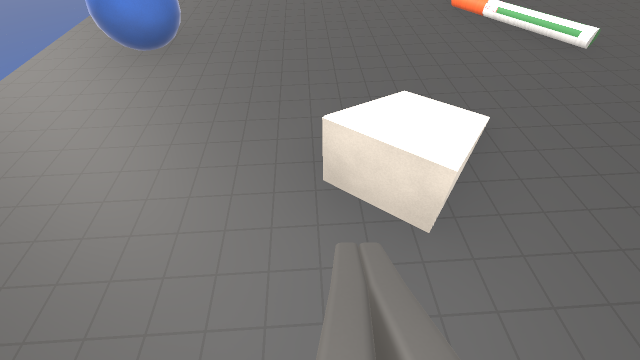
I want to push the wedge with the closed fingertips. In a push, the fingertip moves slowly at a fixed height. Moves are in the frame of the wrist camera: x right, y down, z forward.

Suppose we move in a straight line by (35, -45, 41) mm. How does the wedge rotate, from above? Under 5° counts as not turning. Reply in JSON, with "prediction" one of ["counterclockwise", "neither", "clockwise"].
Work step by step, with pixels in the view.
The push goes from (357, 277) to (423, 147).
In the view, it goes mostly up.
The center of mass is at (407, 143). Projected to the push's height, it's at (412, 127).
The push's line passes right of the center of mass.
Pushing up, right of the center of mass, turns it counterclockwise.
Answer: {"prediction": "counterclockwise"}

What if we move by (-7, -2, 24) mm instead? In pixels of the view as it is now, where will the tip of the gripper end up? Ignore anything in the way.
(332, 253)

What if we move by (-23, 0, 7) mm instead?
(288, 270)

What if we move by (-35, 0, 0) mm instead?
(246, 277)
